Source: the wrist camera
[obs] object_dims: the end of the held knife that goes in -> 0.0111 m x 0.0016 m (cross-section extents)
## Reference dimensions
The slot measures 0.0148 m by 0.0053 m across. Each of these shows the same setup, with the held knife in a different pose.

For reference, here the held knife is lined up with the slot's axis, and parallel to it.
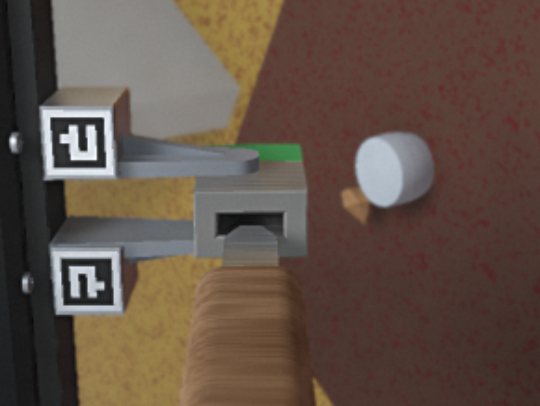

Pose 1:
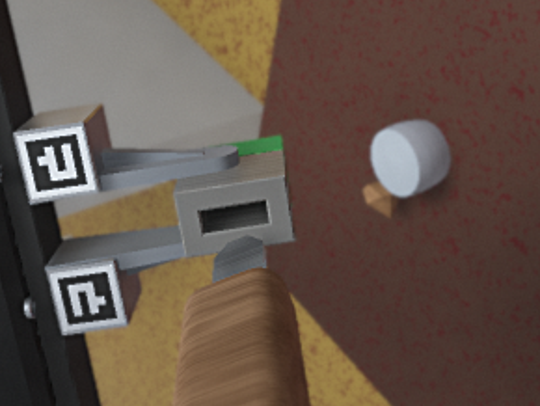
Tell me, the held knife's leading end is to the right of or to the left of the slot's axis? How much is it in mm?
1.2 mm right
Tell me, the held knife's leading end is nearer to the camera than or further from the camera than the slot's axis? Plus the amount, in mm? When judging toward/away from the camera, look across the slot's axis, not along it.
4.4 mm further
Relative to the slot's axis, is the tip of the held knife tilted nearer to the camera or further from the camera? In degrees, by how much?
0 degrees
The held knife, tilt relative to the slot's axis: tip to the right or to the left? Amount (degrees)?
2 degrees left

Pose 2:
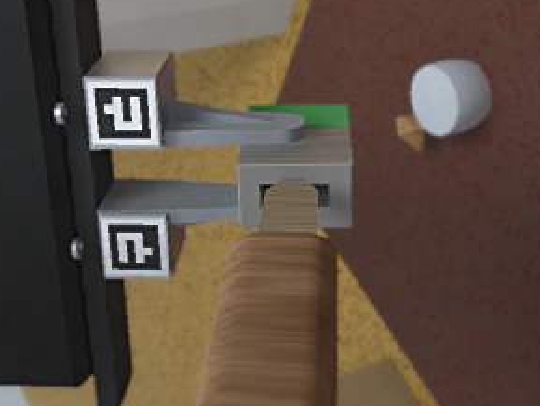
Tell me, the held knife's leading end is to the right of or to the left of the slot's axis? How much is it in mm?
0.5 mm left
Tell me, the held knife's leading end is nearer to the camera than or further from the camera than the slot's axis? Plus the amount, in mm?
5.1 mm nearer
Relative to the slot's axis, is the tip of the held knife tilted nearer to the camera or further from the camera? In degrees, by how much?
0 degrees
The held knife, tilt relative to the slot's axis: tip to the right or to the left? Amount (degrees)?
1 degree right

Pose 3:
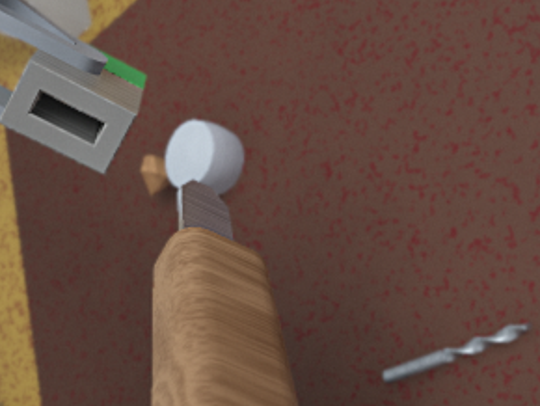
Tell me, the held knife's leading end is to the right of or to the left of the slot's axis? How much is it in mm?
30.7 mm right
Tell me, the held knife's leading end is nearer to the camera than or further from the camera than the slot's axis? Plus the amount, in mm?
6.9 mm further
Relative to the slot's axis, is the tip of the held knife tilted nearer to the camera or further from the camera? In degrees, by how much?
3 degrees nearer
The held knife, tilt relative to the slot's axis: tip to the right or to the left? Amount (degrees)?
3 degrees left

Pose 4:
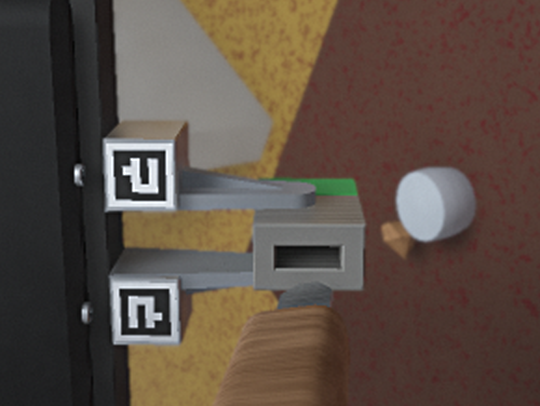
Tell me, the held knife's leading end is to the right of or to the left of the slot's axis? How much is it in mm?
0.4 mm left
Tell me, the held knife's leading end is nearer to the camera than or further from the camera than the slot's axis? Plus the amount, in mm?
5.5 mm further
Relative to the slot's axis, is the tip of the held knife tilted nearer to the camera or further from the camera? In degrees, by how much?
6 degrees further
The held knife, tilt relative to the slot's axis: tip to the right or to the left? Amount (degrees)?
4 degrees right

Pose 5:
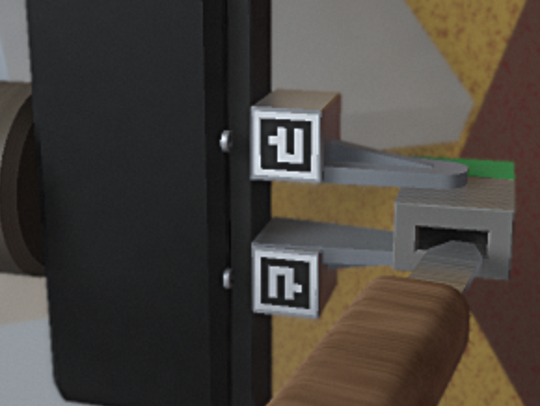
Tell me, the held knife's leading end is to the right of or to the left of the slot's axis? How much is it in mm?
2.4 mm right
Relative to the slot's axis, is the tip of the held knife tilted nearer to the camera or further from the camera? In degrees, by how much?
1 degree nearer
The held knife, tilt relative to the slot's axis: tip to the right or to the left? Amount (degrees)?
10 degrees right

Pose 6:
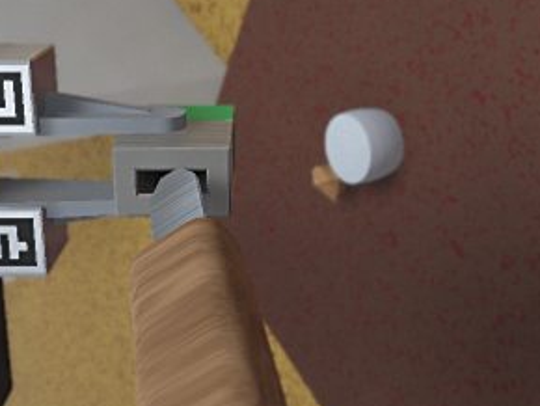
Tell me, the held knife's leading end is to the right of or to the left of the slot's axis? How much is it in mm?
0.7 mm left
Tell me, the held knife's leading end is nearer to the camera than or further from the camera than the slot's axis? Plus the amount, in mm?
2.2 mm nearer
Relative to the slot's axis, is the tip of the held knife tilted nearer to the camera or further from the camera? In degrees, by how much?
4 degrees nearer
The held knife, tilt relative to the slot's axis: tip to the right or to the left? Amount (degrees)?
10 degrees left

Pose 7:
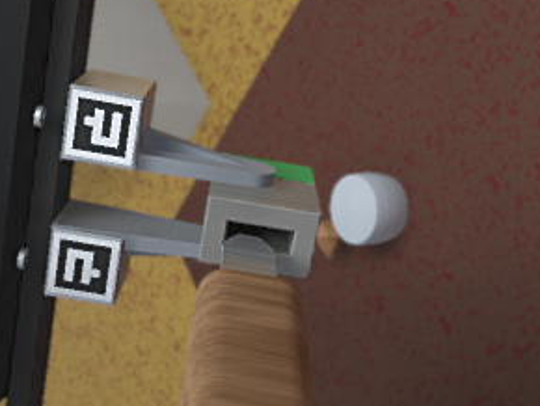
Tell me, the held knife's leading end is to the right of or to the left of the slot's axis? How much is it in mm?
2.4 mm left
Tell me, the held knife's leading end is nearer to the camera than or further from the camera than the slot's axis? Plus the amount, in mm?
0.4 mm nearer
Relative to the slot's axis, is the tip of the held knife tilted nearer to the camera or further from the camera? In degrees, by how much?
0 degrees
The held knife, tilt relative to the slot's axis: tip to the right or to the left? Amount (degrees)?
0 degrees
